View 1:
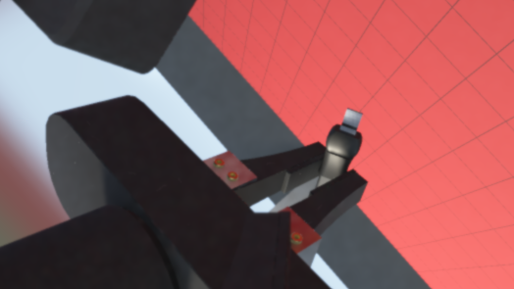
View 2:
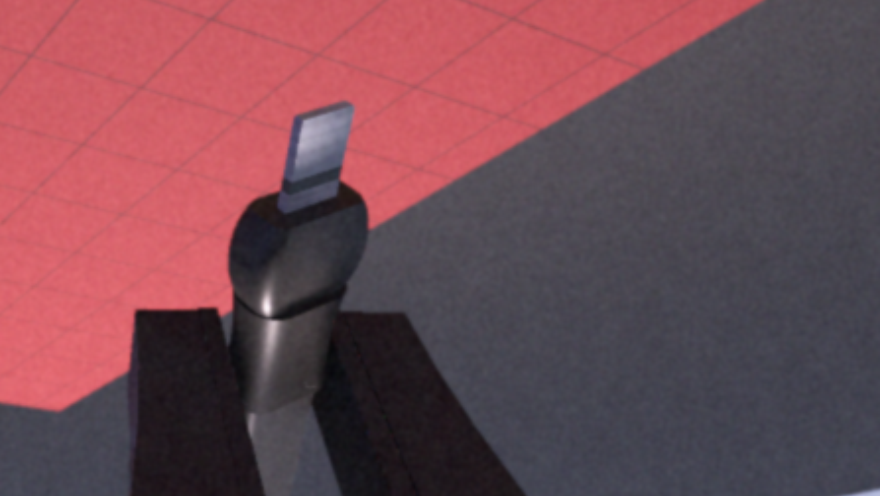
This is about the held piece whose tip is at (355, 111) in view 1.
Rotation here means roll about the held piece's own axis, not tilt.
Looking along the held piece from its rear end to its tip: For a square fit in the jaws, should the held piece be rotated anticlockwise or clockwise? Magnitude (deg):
29° anticlockwise
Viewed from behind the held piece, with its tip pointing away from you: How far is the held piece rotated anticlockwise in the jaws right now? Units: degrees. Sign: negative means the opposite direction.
-29
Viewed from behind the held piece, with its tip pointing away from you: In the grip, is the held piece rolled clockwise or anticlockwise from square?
Clockwise
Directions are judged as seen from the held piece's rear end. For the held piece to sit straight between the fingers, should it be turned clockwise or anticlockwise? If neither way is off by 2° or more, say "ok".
Anticlockwise
